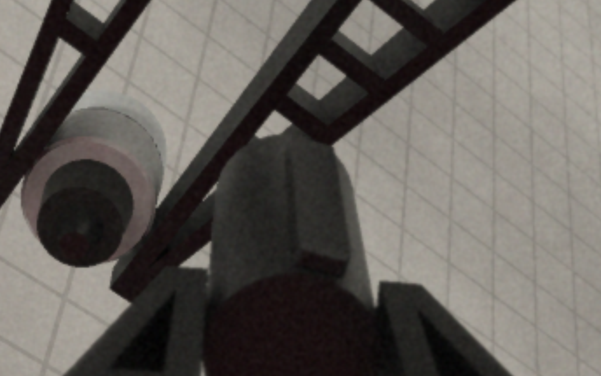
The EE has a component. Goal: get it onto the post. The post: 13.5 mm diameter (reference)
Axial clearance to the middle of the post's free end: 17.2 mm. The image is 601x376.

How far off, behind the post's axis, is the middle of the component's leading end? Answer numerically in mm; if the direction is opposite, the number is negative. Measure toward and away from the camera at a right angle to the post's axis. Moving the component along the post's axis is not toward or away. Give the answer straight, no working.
-17.4
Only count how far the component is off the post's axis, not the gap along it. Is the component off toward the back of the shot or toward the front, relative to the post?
Toward the front
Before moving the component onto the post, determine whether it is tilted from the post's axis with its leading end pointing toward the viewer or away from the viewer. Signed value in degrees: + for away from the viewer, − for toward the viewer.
0
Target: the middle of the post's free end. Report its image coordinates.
(74, 245)
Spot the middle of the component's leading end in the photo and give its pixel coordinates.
(284, 200)
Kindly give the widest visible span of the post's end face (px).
30
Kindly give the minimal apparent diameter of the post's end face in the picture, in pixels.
27
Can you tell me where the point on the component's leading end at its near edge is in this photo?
(297, 134)
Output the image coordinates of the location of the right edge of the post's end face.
(88, 247)
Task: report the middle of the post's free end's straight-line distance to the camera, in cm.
18.8 cm
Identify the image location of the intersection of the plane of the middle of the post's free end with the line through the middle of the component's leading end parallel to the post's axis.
(281, 155)
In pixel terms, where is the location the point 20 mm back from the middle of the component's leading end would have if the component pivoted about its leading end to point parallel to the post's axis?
(287, 263)
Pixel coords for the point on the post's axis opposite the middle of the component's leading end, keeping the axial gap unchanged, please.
(57, 296)
